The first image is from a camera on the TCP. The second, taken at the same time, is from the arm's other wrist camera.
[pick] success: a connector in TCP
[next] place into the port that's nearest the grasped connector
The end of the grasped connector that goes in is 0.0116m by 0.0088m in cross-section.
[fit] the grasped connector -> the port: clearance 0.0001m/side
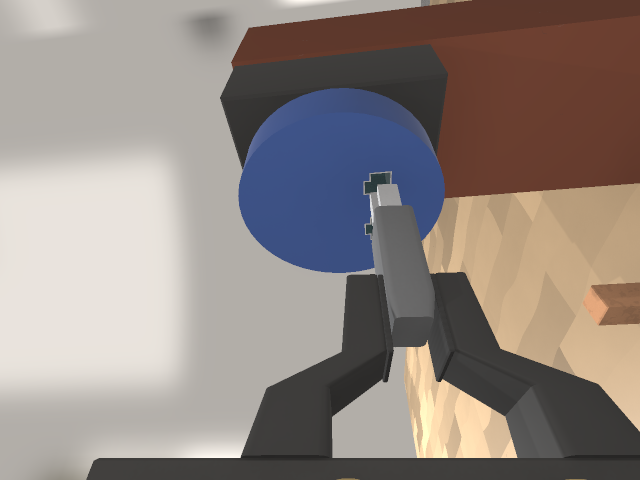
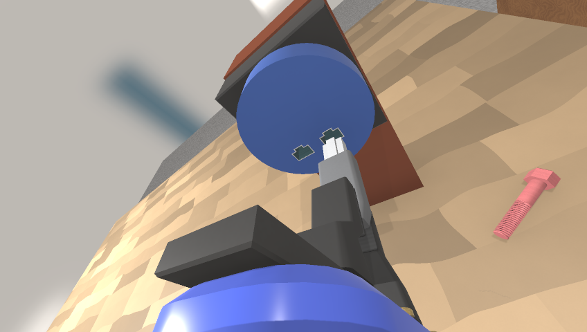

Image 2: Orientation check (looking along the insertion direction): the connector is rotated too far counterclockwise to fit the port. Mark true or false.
False

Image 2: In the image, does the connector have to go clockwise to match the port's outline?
No.

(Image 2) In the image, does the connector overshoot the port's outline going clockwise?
Yes.

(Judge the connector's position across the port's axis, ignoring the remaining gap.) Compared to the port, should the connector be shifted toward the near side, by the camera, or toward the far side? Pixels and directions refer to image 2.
Toward the near side, 1.1 mm.
